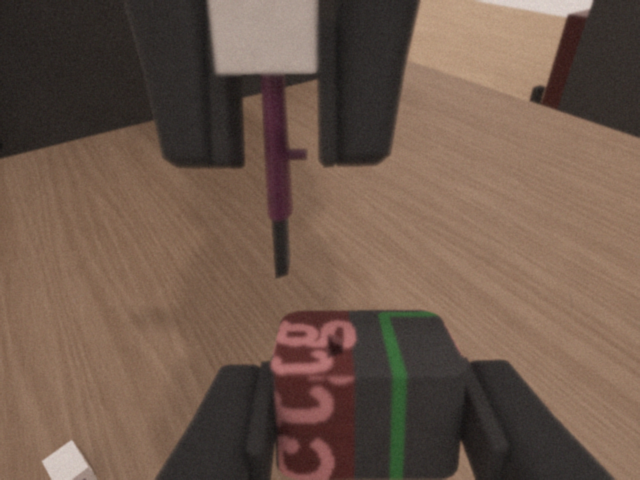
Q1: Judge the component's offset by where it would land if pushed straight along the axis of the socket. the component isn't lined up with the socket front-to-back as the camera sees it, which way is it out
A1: back, away from the camera

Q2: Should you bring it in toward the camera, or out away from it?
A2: In toward the camera

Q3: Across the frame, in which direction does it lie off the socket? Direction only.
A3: left

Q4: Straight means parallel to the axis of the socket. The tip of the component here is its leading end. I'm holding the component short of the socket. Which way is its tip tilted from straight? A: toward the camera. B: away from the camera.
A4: B

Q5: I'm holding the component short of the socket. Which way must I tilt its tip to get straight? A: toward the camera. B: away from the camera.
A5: A

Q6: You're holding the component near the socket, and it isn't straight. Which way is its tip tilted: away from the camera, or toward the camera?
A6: away
